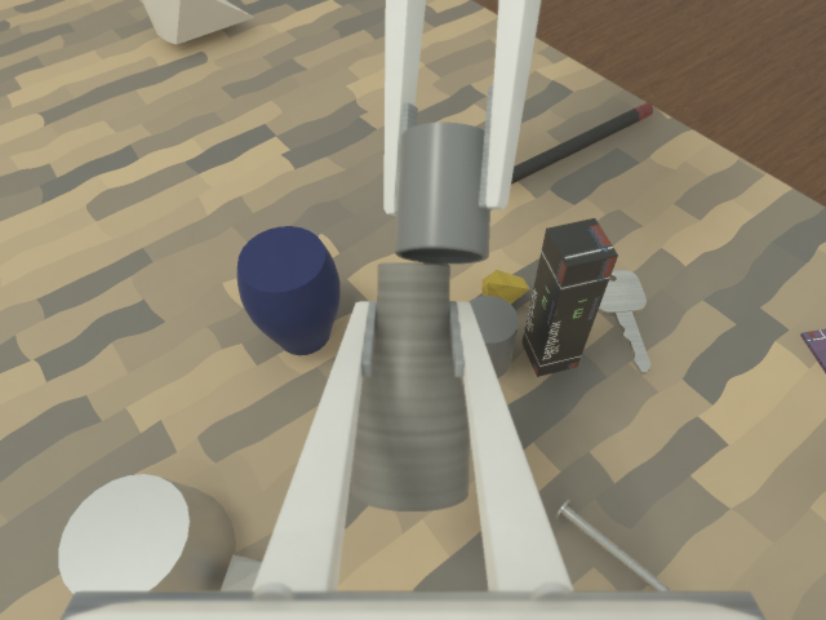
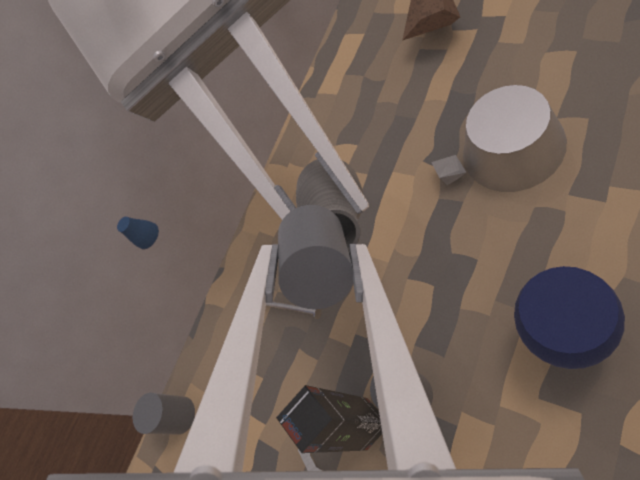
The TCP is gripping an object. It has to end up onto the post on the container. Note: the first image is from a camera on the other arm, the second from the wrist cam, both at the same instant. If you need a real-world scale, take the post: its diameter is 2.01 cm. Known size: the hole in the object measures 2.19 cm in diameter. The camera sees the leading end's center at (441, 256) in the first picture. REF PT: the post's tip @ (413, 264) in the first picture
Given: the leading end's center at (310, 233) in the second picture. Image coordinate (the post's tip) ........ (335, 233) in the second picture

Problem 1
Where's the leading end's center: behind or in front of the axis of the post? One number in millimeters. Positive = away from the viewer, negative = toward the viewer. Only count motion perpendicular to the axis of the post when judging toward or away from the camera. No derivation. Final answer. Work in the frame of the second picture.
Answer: -1

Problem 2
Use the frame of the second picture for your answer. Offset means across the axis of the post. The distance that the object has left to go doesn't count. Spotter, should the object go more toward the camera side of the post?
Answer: No

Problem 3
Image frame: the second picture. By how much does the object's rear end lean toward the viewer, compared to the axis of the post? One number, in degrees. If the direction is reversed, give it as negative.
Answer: -7

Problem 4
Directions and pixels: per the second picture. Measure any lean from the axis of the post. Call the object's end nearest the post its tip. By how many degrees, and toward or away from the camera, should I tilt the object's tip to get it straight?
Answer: 7 degrees, away from the camera.

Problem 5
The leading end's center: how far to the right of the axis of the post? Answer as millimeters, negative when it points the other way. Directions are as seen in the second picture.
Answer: -10

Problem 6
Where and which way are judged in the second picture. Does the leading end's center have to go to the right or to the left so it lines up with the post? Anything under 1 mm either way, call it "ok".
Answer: right

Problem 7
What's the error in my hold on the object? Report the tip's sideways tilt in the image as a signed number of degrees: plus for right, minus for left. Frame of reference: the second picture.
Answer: -2°
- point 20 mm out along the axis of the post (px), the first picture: (415, 191)
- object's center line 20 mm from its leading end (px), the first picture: (444, 182)
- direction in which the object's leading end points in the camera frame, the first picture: [-0.05, 0.99, -0.09]
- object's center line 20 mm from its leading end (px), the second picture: (313, 260)
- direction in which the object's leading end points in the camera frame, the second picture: [-0.08, -0.48, 0.87]
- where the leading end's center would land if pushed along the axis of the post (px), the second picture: (310, 231)
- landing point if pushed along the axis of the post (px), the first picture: (441, 263)

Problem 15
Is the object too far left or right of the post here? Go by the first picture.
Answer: right

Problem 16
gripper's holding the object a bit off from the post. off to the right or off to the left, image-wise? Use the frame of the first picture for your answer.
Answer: to the right

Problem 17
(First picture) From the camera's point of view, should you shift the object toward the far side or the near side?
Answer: The far side
